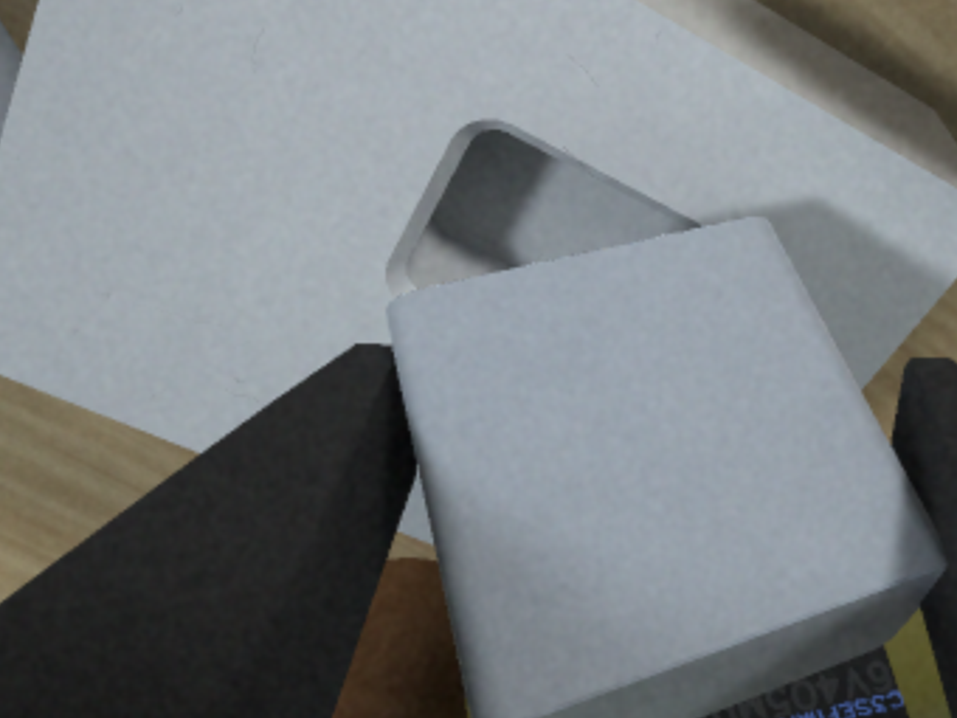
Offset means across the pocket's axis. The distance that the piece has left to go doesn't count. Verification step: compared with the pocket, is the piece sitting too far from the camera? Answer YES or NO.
NO

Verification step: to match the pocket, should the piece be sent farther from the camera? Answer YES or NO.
YES

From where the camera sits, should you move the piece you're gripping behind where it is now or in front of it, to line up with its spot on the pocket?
Behind

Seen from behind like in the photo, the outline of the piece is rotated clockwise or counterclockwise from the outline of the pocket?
counterclockwise

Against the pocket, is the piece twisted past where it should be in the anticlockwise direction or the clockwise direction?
anticlockwise

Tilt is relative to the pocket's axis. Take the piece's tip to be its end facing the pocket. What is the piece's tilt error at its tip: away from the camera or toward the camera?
The tip is off by 20° toward the camera.

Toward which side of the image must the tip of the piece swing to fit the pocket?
Right

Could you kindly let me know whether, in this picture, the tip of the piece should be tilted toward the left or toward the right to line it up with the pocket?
The tip should be tilted toward the right.
